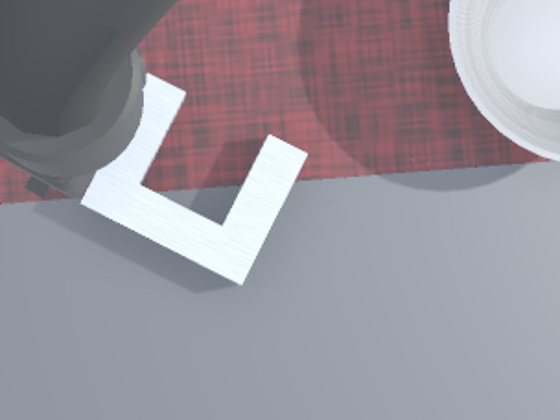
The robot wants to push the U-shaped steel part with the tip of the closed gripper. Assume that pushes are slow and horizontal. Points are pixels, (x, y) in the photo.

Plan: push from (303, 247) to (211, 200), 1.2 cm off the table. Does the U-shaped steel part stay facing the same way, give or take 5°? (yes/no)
yes
